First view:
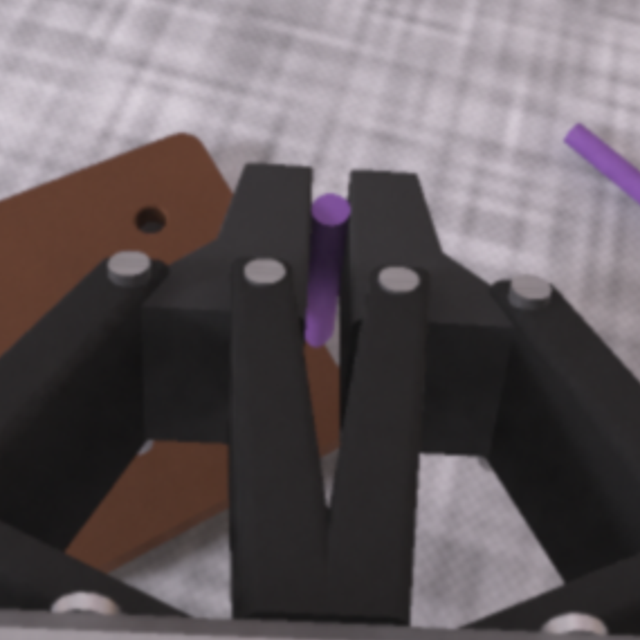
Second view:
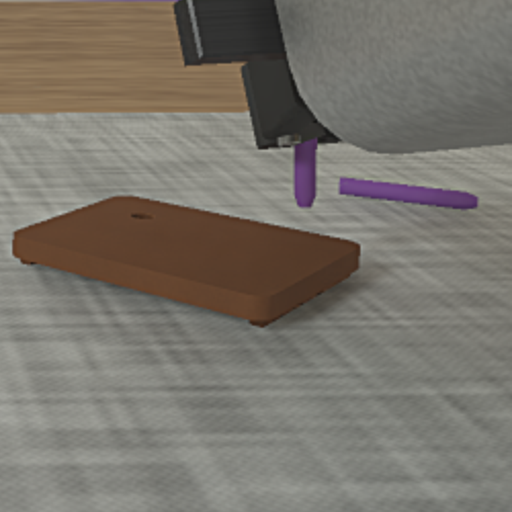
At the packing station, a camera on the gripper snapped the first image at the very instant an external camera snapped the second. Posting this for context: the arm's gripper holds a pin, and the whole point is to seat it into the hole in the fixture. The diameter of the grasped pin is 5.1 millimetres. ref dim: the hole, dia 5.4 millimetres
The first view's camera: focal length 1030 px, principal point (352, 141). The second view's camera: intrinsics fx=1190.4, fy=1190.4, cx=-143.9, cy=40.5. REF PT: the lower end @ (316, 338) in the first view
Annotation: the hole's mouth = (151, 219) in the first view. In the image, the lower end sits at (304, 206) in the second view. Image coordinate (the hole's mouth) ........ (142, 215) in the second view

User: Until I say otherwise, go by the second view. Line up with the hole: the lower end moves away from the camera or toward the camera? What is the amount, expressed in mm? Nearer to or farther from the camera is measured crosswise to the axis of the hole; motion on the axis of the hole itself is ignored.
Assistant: Away, 5 mm
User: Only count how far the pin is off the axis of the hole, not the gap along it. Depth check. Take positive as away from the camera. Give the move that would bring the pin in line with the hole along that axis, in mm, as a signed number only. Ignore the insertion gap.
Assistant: +5
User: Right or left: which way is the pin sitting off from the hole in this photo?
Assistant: right
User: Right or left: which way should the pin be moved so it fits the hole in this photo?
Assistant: left
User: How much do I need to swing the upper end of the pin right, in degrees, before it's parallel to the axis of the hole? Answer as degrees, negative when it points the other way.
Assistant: 2
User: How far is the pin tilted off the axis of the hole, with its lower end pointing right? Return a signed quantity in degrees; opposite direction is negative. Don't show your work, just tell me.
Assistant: 2
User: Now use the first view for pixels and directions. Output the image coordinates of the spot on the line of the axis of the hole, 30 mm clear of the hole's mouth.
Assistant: (140, 114)
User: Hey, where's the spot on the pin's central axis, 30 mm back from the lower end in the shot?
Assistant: (328, 233)
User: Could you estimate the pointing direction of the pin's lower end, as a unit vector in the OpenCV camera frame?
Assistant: [-0.08, 0.62, 0.78]
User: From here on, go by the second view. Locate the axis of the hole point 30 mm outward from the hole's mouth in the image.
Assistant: (146, 98)
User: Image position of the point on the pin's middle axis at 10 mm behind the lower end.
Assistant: (305, 165)
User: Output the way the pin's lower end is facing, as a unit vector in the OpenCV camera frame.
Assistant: [0.03, 0.99, 0.11]
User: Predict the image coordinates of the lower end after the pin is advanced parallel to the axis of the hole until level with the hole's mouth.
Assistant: (303, 233)
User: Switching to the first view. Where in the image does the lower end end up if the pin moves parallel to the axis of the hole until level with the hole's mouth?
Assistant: (313, 356)
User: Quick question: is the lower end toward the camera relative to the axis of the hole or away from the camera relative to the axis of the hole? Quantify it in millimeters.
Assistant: Toward, 26 mm
